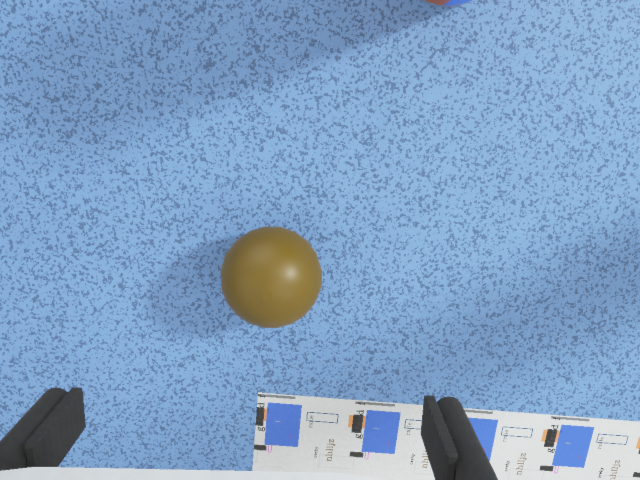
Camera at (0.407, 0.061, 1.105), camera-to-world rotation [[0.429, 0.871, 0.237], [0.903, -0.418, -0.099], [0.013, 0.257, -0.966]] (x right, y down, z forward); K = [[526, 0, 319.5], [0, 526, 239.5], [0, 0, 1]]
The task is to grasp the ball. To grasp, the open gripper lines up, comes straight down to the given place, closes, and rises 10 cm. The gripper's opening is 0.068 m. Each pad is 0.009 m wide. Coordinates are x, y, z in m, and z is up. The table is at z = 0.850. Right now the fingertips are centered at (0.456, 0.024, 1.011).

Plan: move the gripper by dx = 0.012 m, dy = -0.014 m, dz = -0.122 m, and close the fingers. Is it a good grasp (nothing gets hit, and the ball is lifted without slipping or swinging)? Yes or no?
No
